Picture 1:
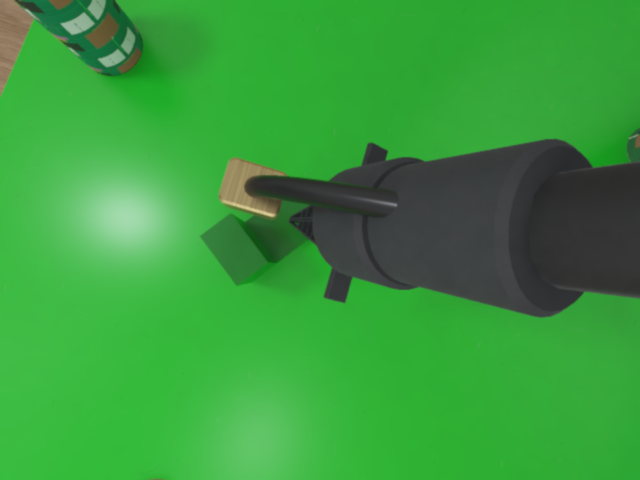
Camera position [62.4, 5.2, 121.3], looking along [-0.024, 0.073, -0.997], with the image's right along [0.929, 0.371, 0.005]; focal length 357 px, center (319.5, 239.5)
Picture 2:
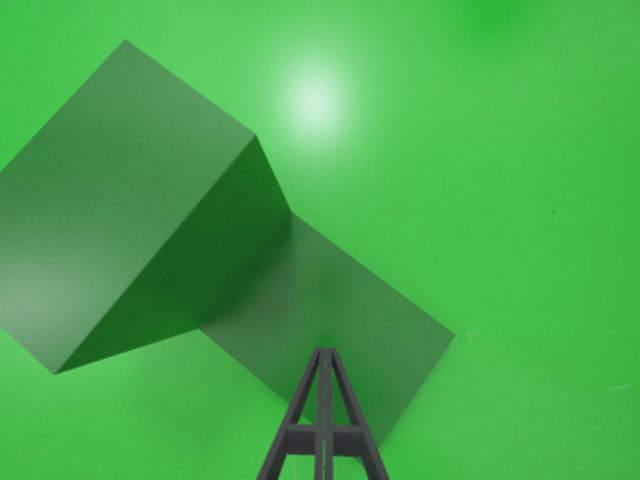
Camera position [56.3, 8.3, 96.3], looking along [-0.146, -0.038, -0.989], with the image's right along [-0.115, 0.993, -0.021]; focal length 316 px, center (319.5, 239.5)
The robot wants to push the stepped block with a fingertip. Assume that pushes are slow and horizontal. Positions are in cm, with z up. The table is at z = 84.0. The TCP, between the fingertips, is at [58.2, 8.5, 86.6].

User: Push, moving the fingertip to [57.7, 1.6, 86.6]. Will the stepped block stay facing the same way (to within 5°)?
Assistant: No

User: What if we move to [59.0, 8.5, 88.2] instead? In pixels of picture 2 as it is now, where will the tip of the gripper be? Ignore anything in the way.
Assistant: [321, 401]

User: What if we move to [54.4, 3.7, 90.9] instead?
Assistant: [89, 153]

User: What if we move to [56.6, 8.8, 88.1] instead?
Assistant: [345, 303]

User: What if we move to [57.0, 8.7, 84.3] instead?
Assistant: [334, 307]

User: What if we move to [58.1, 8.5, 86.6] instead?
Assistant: [327, 348]
